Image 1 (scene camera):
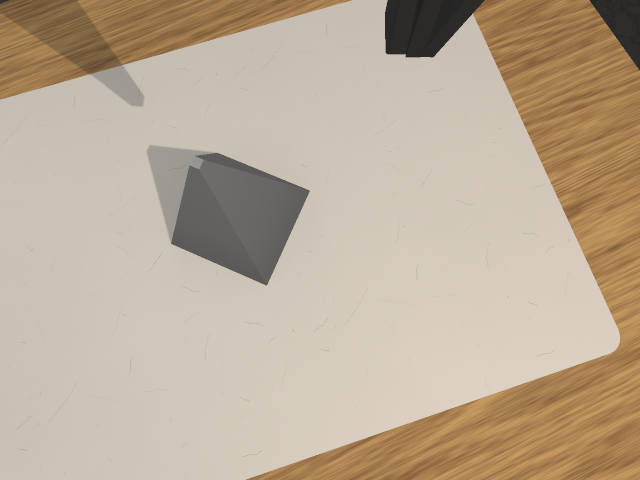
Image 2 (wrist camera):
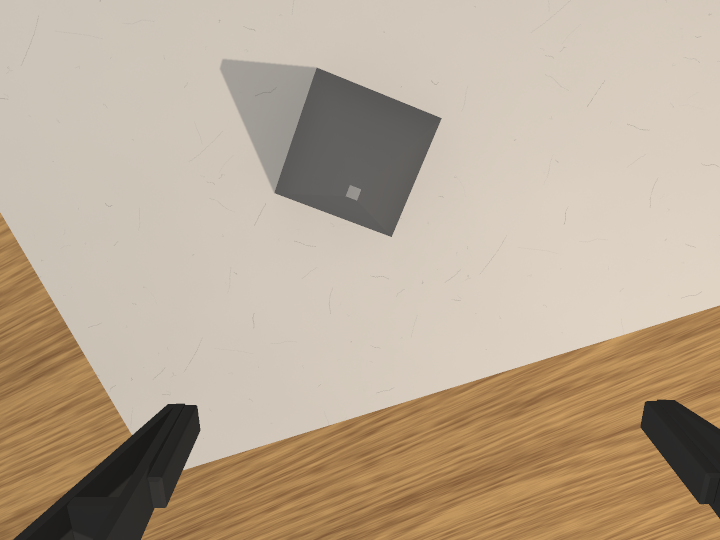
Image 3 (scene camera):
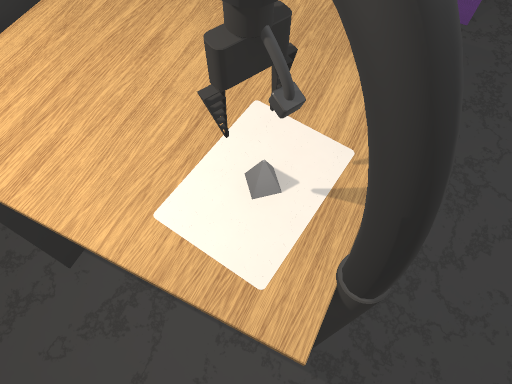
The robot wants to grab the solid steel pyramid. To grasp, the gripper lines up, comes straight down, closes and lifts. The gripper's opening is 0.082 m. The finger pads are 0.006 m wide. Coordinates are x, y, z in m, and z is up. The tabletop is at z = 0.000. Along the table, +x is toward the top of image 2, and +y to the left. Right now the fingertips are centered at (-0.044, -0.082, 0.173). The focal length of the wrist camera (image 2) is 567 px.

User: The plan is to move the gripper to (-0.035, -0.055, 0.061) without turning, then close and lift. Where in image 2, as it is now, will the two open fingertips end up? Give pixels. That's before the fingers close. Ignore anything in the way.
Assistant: (206, 216) and (430, 214)

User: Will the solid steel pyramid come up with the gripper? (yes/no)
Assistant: no

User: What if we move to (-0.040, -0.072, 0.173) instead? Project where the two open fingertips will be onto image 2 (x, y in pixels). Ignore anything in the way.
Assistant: (142, 399) and (589, 395)
